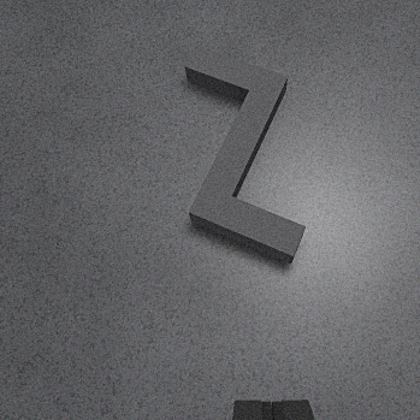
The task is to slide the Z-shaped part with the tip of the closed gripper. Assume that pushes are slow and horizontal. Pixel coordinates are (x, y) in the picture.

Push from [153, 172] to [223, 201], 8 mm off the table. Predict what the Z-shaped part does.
It slides, and turns counterclockwise by about 20° (seen from above).
